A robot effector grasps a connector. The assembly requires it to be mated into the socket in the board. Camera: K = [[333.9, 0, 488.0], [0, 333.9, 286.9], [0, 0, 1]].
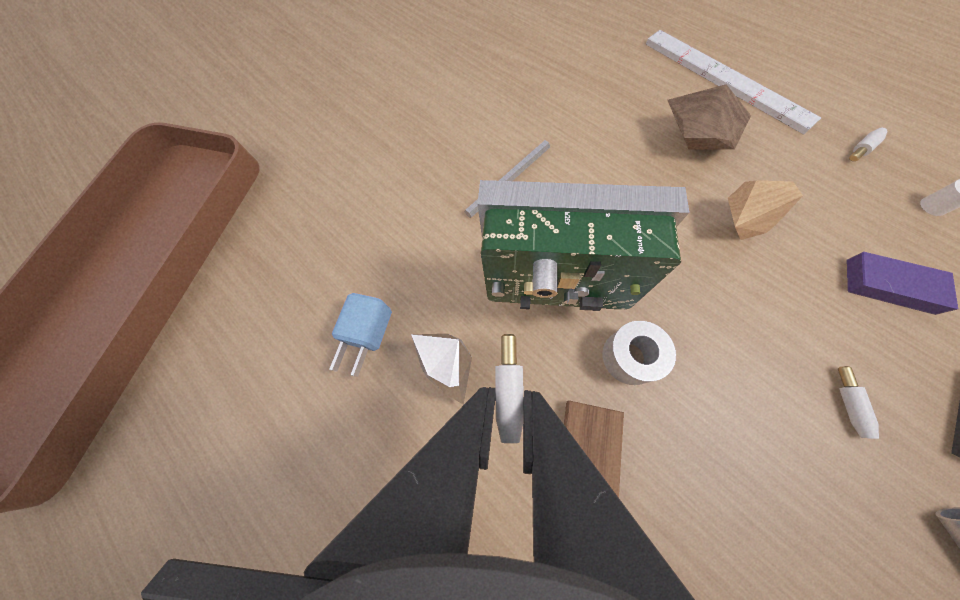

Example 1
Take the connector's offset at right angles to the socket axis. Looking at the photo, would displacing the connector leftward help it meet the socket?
No

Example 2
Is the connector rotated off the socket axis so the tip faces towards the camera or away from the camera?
Towards

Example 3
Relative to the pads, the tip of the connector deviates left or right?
Left

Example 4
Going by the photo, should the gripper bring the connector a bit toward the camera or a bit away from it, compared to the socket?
A bit away from the camera, 1.7 mm.

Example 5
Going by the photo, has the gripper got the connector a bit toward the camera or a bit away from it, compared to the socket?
A bit toward the camera, 1.7 mm.

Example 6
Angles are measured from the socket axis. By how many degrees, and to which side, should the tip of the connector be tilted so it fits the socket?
4.2° to the right

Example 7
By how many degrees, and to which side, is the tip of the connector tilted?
4.2° to the left
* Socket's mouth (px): (544, 293)
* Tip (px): (508, 334)
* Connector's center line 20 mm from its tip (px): (509, 393)
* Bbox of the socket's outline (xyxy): [536, 290, 552, 295]
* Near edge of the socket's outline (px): (544, 290)
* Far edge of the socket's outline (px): (544, 295)
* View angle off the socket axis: 69.0°
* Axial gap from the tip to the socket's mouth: 17.0 mm
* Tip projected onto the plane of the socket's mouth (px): (511, 290)
